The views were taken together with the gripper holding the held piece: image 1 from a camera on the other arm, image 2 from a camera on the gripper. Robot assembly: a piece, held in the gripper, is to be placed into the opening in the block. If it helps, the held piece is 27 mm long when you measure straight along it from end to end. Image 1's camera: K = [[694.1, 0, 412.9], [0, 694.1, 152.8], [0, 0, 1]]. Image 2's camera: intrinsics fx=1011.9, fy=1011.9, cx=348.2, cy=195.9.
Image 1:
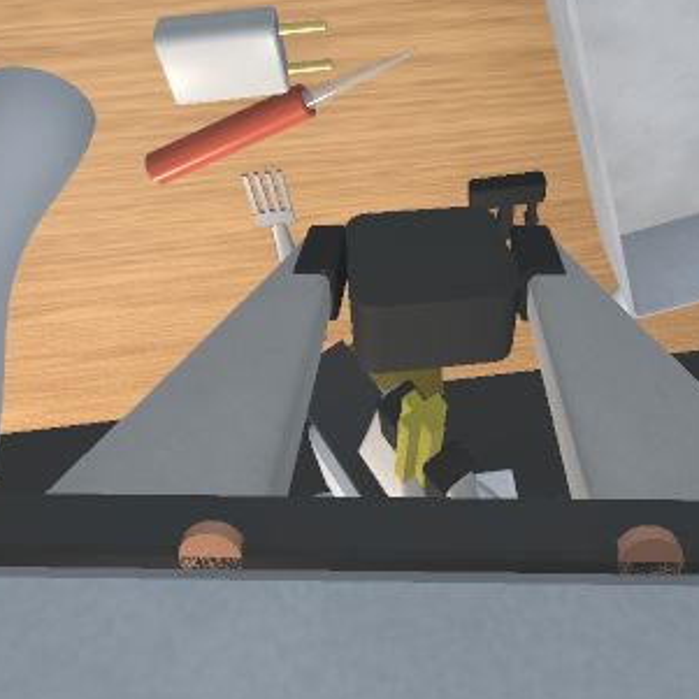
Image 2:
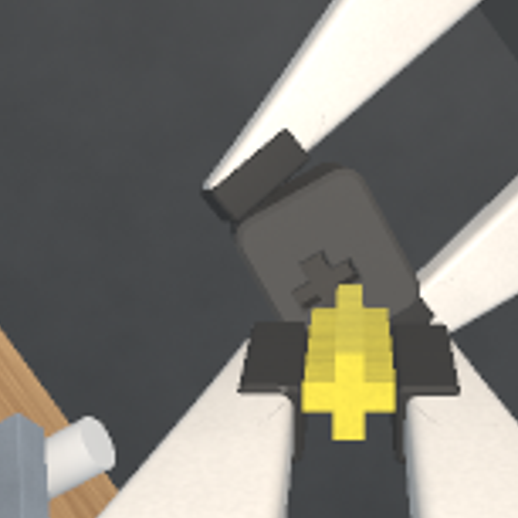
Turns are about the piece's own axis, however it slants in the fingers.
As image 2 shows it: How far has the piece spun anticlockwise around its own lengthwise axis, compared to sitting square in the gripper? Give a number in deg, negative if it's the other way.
0

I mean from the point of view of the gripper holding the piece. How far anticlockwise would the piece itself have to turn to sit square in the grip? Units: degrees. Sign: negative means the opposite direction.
0

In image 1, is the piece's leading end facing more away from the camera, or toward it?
toward

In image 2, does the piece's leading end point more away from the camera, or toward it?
away
